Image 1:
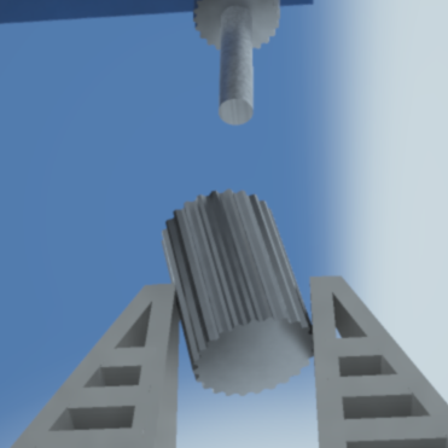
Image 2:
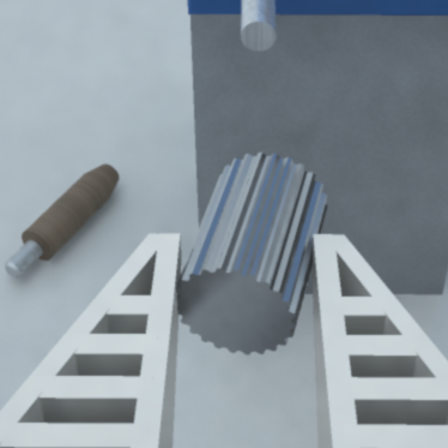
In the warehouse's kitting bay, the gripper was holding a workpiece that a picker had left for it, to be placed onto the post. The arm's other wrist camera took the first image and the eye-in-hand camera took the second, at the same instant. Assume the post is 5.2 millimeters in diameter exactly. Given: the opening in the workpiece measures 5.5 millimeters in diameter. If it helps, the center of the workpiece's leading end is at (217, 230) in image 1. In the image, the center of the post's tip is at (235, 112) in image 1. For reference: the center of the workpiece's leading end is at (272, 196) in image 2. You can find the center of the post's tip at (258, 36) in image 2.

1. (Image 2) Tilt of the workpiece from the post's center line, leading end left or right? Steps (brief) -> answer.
Leading end at (272, 196)
20 mm back along its center line: (234, 312)
If it were straight, that would be at (274, 316)
The difference has a component of 40.7 px left
At about 8.79 px/mm, that's 40.7 / 8.79 = 4.6 mm
Its tail end leans asin(4.6 / 20) = 13° that way, so its leading end points right
So: right

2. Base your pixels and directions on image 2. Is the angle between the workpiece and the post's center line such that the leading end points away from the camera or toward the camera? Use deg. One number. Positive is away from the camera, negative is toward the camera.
1

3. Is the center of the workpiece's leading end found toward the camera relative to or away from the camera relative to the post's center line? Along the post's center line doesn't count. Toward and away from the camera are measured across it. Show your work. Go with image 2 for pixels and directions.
Image 2: leading end at (272, 196), post at (258, 36)
Image 1: leading end at (217, 230), post at (235, 112)
Let g be the gap along the axis, d the offset away from image 2's camera, and s the offset to the right in image 2
s ≈ 1.5 mm
In image 2 it looks 20.3 mm out along the axis: 0.56 g + 0.83 d - 0.01 s = 20.3
In image 1 it looks 14.9 mm out along the axis: 0.66 g - 0.75 d + 0.09 s = 14.9
Solving: g = 28.4 mm, d = 5.3 mm
So: away
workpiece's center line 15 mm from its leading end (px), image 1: (245, 323)
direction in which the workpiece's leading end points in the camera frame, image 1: [-0.23, -0.71, 0.67]
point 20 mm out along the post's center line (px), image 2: (259, 122)
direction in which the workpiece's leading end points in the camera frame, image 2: [0.23, -0.64, 0.73]
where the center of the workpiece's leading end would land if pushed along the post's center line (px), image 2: (269, 66)
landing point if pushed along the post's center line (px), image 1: (221, 85)

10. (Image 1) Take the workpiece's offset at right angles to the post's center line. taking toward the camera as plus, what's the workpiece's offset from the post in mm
+5.2 mm

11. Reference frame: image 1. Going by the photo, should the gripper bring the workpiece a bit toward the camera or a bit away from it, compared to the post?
A bit away from the camera, 5.2 mm.
